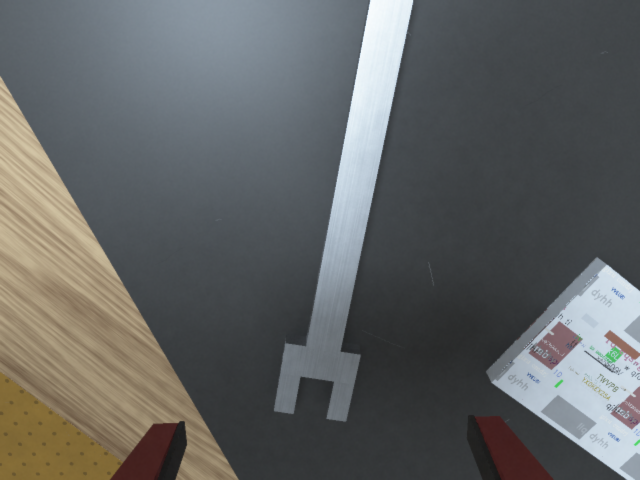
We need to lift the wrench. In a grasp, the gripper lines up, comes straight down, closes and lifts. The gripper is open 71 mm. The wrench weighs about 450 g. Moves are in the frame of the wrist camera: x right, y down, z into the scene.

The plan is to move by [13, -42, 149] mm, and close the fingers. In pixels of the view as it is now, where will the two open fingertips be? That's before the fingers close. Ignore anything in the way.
[279, 252] and [417, 249]

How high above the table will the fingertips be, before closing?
18 mm

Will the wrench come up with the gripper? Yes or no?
No

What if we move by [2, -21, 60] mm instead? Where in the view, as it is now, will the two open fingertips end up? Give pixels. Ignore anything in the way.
[232, 318] and [430, 313]

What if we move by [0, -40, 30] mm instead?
[209, 269] and [441, 263]

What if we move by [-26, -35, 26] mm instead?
[120, 286] and [358, 280]

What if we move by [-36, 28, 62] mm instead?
[125, 451] and [322, 447]

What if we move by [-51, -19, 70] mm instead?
[93, 320] and [282, 316]
